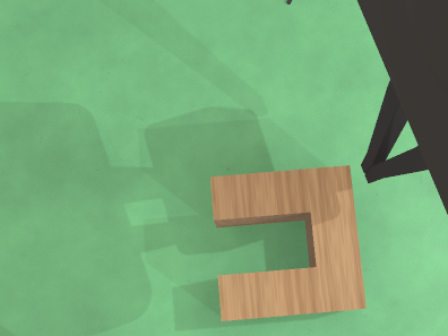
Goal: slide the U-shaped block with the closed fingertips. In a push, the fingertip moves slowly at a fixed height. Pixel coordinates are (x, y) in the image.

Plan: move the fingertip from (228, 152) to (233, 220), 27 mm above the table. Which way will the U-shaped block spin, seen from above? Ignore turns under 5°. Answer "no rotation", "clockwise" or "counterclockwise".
counterclockwise
